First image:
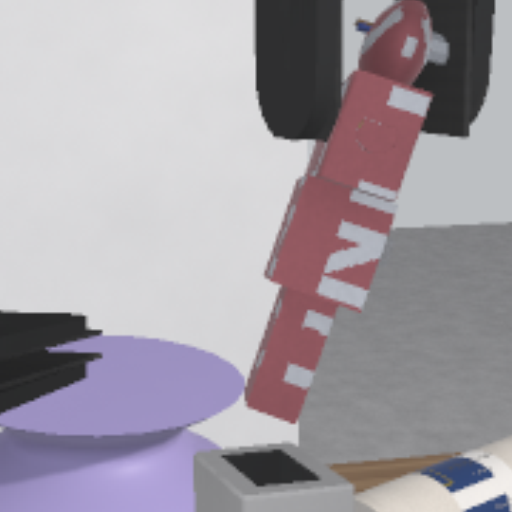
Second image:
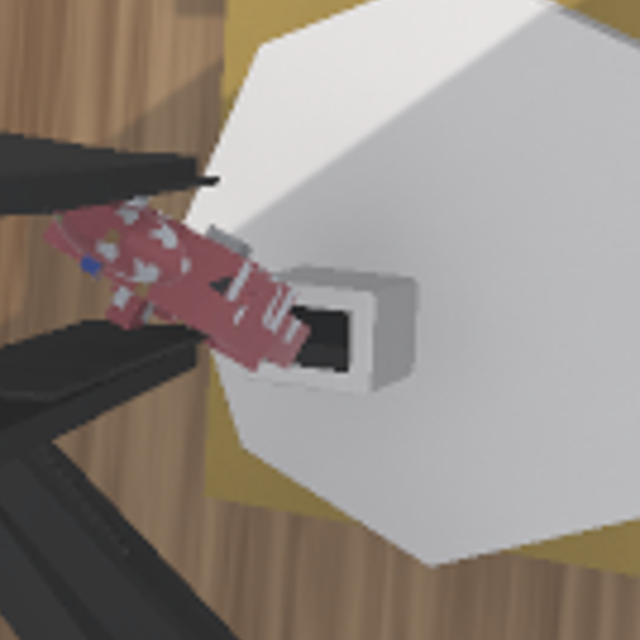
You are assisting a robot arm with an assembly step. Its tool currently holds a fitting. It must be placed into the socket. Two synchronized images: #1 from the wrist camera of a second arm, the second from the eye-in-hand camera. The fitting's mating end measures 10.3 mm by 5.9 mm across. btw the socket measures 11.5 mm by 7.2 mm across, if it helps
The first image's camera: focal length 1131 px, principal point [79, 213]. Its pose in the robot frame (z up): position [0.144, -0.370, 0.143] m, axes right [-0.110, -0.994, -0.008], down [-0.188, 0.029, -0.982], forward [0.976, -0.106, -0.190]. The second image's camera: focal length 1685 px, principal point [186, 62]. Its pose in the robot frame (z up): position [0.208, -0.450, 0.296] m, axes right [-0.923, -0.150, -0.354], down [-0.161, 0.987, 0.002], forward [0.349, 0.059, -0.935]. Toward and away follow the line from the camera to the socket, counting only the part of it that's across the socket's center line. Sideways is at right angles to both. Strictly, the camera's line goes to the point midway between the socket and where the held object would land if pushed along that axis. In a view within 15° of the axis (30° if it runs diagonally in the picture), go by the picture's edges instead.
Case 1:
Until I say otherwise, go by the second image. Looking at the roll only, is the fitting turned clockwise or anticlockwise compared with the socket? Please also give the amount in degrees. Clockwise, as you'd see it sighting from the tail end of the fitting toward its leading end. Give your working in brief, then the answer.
Across its leading end, its midline runs from [256, 352] to [278, 312]
Matched to the socket, that would run from [263, 354] to [271, 310]
So it's rolled about 20° clockwise
Answer: clockwise, 20°
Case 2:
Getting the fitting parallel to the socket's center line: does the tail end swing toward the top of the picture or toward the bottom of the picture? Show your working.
Leading end at [267, 332]
30 mm back along its center line: [173, 271]
If it were straight, that would be at [154, 370]
The difference has a component of 87.4 px toward the top of the picture
At about 9.2 px/mm, that's 87.4 / 9.2 = 9.5 mm
Its tail end leans asin(9.5 / 30) = 18° that way, so its leading end points toward the bottom of the picture
Answer: down
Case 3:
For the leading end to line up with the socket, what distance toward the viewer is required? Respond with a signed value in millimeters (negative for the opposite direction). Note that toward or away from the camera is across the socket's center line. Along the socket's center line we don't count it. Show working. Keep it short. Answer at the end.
The second image: leading end at [267, 332], socket at [306, 337]
The first image: leading end at [268, 408], socket at [269, 466]
Let g be the gap along the axis, d the offset away from the second image's camera, and s the offset downward in the second image
s ≈ -2.2 mm
In the second image it looks 4.4 mm out along the axis: 0.41 g + 0.91 d + 0.01 s = 4.4
In the first image it looks 6.7 mm out along the axis: 0.95 g + 0.21 d - 0.22 s = 6.7
Solving: g = 6.1 mm, d = 2.1 mm
Answer: +2.1
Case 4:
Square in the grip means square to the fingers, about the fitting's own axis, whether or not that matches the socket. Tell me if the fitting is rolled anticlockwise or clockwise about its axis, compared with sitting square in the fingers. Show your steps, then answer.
Across its leading end, its midline runs from [256, 352] to [278, 312]
Square in the fingers, that would run from [264, 354] to [270, 310]
So it's rolled about 23° clockwise
Answer: clockwise
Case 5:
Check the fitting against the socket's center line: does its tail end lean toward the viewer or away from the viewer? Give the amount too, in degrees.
toward, 10°
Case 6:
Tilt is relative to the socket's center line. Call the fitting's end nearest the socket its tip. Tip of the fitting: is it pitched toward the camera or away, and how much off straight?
Away, 10°
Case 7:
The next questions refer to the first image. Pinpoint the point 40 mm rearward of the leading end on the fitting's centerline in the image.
[381, 86]
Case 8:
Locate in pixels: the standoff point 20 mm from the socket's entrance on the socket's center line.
[266, 295]
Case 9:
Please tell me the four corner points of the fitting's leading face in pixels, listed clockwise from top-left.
[244, 394], [288, 410], [294, 424], [246, 407]
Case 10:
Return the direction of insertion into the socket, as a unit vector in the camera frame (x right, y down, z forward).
[0.03, 1.00, 0.09]
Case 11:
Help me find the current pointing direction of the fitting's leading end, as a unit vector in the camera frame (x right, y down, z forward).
[-0.33, 0.94, 0.03]
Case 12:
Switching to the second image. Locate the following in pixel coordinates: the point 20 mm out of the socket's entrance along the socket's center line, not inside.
[240, 361]
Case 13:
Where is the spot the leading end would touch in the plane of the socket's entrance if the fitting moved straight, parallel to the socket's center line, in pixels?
[286, 325]
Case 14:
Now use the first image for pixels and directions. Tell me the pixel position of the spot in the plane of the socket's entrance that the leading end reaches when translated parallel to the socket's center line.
[269, 458]
